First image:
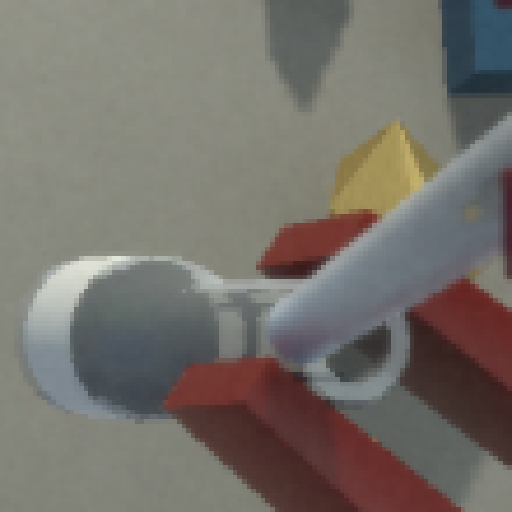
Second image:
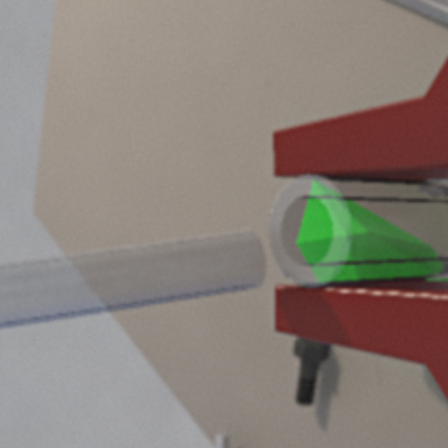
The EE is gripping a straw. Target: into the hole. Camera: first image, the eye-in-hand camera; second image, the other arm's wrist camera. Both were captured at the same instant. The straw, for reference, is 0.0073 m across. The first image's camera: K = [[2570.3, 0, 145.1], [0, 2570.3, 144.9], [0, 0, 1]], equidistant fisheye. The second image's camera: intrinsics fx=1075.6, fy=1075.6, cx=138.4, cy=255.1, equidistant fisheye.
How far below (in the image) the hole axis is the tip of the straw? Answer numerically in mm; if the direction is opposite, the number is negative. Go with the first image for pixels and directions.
-1.4
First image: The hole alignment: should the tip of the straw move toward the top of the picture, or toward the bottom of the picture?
Down
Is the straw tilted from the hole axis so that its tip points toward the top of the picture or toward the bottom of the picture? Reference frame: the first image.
Down
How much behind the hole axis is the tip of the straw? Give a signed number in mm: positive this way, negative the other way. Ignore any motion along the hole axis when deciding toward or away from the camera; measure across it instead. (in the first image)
-7.5
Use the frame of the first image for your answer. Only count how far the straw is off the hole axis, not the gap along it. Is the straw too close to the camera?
Yes.
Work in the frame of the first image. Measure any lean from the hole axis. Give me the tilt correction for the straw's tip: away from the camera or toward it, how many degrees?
Toward the camera, 20°
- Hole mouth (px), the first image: (356,342)
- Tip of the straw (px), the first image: (302,328)
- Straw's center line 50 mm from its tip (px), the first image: (391,267)
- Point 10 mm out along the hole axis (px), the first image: (405,343)
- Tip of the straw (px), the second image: (252,258)
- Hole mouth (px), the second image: (306,231)
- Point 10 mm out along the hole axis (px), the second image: (246,231)
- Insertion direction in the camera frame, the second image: [0.78, -0.02, 0.62]
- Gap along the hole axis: 2.2 mm
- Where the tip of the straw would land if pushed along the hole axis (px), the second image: (265,258)
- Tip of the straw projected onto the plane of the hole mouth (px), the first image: (292,328)
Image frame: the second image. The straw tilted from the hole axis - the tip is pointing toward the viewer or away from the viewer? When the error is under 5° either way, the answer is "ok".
Toward
